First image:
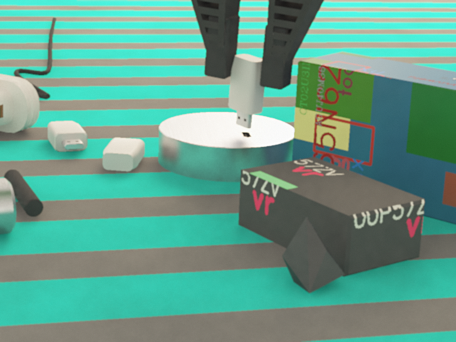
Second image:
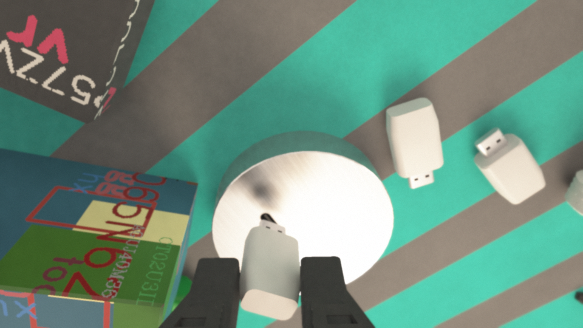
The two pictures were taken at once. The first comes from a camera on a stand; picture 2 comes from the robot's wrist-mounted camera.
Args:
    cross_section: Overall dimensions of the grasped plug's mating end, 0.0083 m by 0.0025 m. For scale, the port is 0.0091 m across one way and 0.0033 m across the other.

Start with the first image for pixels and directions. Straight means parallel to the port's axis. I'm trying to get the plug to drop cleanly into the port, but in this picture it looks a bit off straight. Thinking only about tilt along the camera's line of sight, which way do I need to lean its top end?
Away from the camera

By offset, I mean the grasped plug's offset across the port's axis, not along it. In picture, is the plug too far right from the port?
No

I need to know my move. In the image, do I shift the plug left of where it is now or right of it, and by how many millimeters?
Right of it, 1.3 mm

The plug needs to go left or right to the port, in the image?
Right

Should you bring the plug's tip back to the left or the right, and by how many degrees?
The right, 2.5°

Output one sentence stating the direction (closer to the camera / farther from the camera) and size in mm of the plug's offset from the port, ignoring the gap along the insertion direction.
The plug is 1.9 mm closer to the camera.

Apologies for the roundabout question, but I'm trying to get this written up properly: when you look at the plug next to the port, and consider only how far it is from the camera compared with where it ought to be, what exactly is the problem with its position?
It's too close to the camera
